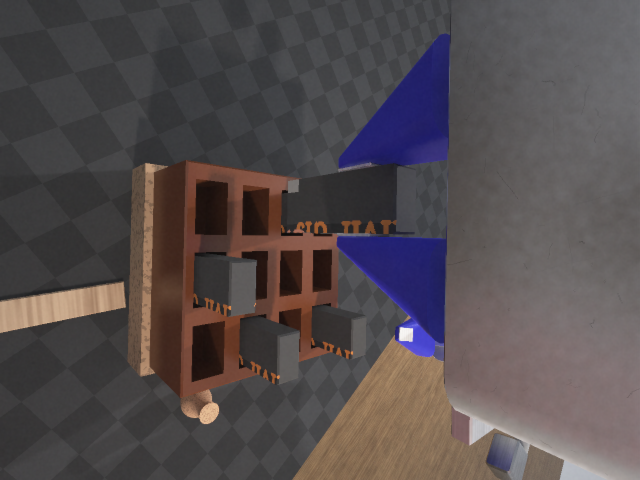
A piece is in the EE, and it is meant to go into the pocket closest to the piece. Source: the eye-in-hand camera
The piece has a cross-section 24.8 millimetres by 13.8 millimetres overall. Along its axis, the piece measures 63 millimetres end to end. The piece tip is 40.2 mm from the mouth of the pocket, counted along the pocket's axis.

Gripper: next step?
It's lined up and straight, so slide it straight in.

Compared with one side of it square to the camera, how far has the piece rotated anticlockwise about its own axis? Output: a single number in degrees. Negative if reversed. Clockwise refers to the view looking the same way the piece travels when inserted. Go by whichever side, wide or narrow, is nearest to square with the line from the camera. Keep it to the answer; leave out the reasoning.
-7
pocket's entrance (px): (256, 210)
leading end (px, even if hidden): (297, 207)
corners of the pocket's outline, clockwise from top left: (243, 184), (269, 188), (268, 235), (241, 235)
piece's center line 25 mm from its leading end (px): (332, 205)
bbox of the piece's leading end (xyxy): [287, 183, 307, 231]
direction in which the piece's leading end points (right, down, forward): [-0.68, -0.01, 0.74]
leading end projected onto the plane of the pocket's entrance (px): (255, 210)
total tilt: 0°
